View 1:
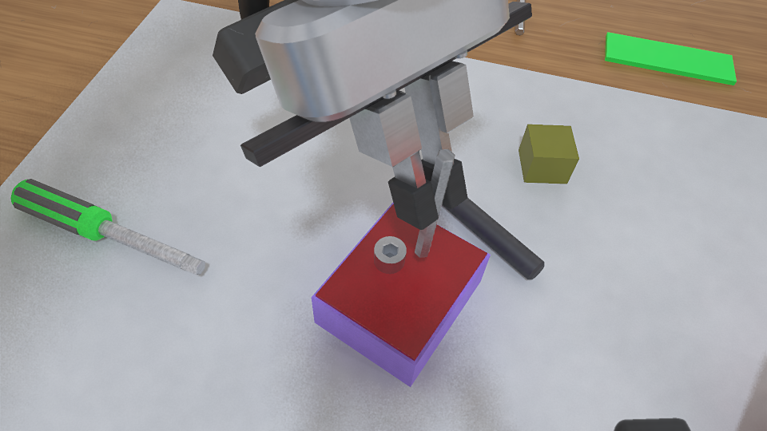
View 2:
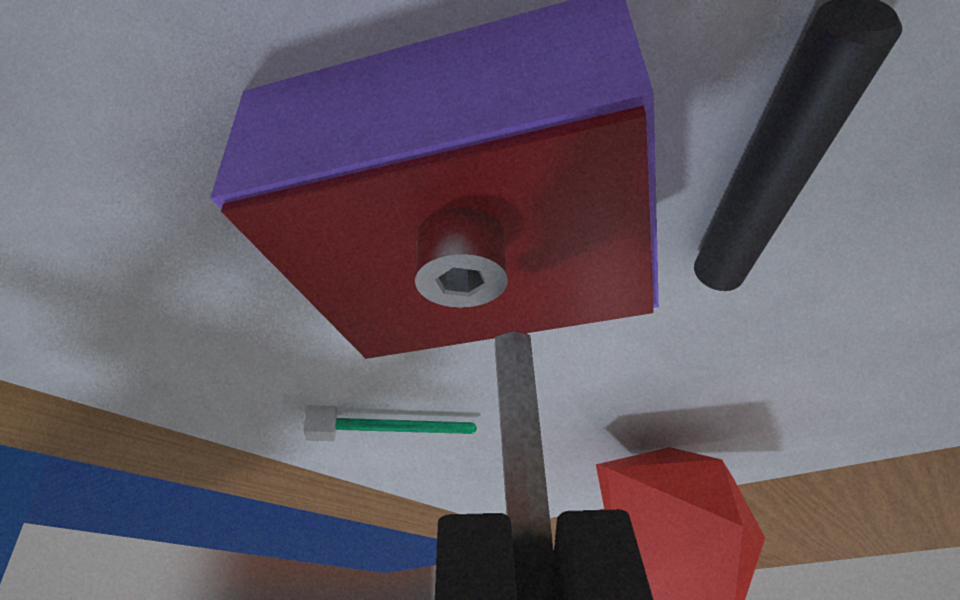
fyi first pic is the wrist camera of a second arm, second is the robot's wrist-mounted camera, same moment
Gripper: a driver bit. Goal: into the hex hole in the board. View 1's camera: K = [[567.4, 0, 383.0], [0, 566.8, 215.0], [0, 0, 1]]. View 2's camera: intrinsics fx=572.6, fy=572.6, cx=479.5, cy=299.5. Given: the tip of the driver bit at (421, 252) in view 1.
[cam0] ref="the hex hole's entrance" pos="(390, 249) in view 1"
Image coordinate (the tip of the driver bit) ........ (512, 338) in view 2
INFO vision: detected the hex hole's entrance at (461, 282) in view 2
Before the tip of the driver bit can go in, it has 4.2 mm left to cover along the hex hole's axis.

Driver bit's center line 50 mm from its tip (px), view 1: (438, 187)
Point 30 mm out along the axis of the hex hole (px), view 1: (393, 213)
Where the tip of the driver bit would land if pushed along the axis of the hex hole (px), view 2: (510, 318)
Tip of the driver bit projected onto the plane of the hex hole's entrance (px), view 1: (421, 256)
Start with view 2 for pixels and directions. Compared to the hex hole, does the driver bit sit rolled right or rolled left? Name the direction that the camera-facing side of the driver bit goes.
Right
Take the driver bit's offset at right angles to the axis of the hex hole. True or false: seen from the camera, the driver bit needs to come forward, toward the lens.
True
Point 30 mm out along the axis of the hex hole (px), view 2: (463, 456)
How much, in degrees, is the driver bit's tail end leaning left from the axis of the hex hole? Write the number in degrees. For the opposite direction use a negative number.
-1
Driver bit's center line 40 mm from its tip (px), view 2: (533, 577)
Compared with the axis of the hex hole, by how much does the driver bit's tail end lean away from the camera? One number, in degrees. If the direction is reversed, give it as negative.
2
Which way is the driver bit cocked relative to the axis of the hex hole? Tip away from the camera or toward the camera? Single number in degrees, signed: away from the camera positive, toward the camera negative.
-2
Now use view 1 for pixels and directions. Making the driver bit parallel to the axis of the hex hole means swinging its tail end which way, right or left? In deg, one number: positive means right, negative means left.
-2
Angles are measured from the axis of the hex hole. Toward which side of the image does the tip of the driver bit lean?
Left
